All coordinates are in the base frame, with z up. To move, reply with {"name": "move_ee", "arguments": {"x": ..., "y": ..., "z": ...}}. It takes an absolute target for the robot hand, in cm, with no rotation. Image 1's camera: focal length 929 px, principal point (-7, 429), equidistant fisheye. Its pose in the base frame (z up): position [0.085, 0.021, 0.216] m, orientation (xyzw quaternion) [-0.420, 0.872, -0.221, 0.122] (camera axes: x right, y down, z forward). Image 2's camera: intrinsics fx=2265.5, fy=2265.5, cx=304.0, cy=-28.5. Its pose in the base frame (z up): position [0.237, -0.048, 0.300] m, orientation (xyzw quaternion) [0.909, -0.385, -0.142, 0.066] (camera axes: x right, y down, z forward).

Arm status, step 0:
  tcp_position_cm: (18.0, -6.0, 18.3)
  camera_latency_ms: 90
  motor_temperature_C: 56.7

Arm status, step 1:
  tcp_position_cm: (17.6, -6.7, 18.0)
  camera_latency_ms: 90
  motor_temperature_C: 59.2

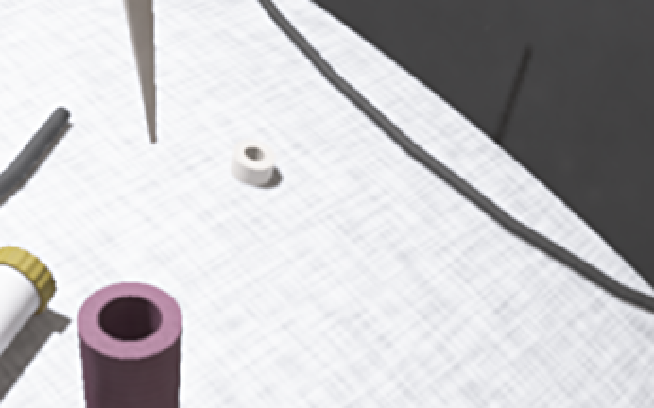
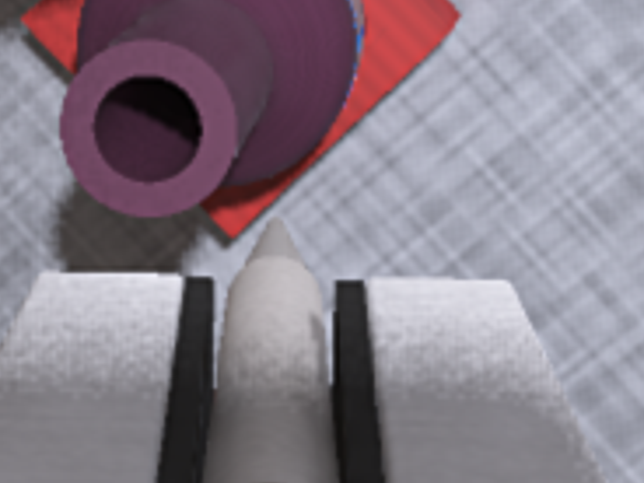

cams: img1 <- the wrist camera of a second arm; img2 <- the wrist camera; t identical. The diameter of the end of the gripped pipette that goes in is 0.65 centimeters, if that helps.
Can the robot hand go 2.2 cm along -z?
{"name": "move_ee", "arguments": {"x": 17.6, "y": -6.7, "z": 15.8}}
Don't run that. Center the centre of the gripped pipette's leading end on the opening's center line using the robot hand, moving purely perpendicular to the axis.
{"name": "move_ee", "arguments": {"x": 16.8, "y": -5.3, "z": 18.1}}
